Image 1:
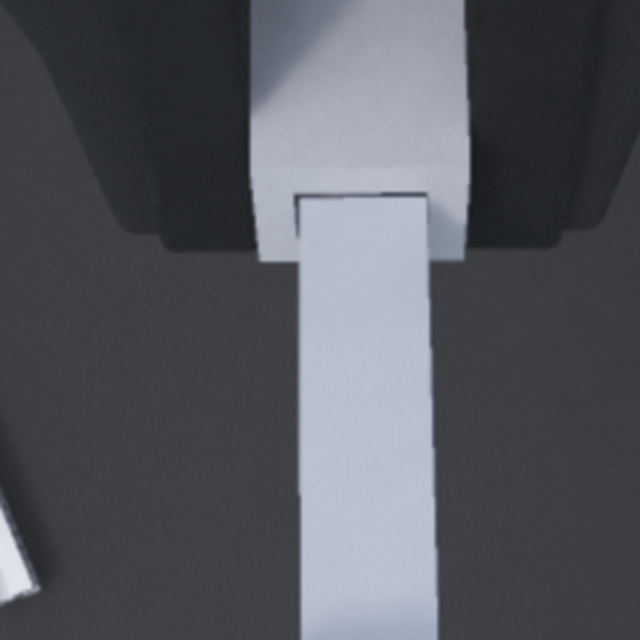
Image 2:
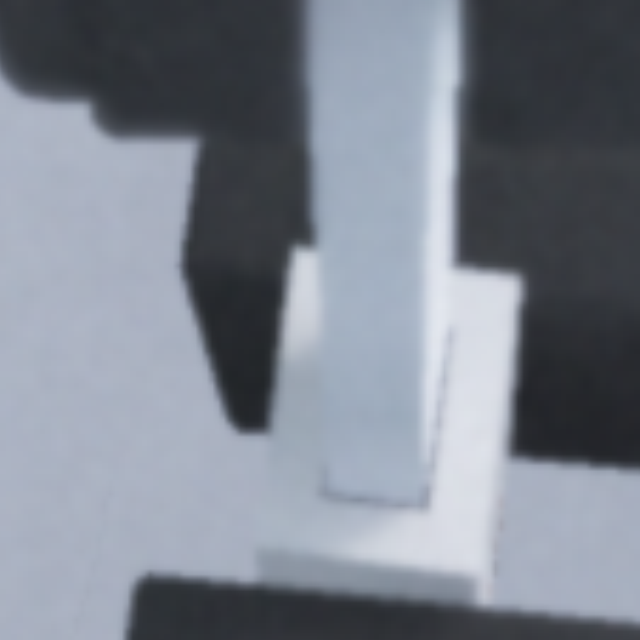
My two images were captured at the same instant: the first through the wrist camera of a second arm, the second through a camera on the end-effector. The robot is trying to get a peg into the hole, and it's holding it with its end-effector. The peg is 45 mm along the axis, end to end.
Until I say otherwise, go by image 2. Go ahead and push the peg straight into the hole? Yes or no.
Yes. It's lined up and straight, so guide it straight in.
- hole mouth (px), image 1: x=361, y=215
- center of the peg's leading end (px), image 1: x=363, y=218
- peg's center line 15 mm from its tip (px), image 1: x=366, y=447
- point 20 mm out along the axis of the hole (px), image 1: x=366, y=525
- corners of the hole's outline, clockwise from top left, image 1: x=293, y=193, x=428, y=192, x=426, y=237, x=296, y=238
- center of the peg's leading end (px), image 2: x=386, y=411
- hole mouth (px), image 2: x=387, y=410
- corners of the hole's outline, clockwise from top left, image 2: x=345, y=310, x=453, y=325, x=429, y=511, x=319, y=497
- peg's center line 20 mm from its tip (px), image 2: x=386, y=182
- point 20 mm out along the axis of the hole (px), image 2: x=385, y=183
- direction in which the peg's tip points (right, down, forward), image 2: [-0.04, 0.18, 0.98]
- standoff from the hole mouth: 0 mm
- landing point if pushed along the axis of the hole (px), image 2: x=386, y=413
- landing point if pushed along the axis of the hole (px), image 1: x=363, y=215
